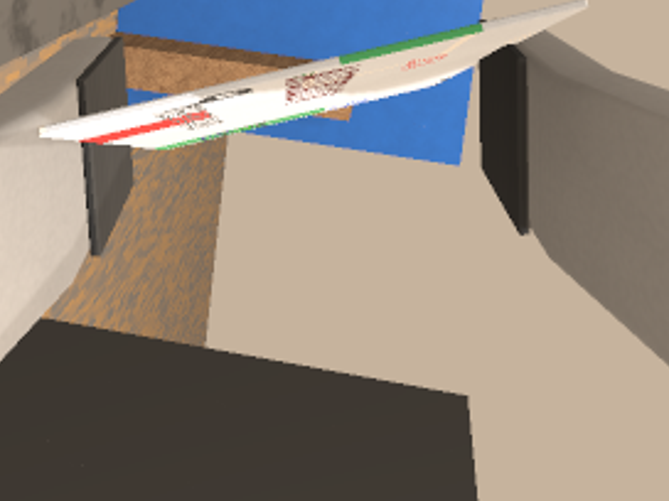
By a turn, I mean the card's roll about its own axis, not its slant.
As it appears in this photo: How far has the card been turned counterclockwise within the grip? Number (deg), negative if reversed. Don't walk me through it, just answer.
11
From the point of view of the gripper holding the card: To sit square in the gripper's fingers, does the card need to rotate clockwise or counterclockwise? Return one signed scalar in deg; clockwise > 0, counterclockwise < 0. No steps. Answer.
11
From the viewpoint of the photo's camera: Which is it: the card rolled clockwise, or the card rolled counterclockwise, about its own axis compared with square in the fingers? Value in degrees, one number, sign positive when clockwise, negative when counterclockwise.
-11
